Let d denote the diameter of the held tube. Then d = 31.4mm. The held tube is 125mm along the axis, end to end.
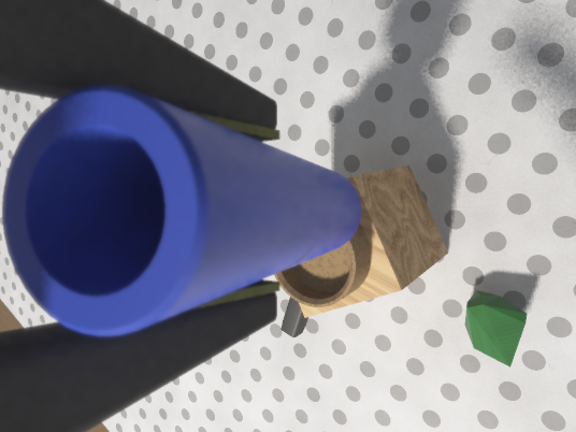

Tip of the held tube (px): (319, 210)
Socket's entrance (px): (309, 259)
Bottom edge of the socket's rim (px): (324, 299)
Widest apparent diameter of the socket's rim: 85 px
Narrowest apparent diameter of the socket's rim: 70 px
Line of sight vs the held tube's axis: 12.9 deg
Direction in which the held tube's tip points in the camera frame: [0.35, 0.00, 0.94]
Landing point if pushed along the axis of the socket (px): (328, 207)
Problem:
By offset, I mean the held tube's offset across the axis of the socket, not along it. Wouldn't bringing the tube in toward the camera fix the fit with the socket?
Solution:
No
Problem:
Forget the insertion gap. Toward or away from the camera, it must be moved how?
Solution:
Away from the camera
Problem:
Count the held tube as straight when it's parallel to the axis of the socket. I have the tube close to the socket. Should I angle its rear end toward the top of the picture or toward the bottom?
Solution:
Bottom
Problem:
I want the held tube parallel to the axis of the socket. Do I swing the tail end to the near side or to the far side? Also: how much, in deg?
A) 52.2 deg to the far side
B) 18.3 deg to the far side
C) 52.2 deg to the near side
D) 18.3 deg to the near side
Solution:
B
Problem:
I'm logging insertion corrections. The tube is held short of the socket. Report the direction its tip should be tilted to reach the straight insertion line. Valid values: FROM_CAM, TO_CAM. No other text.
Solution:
TO_CAM
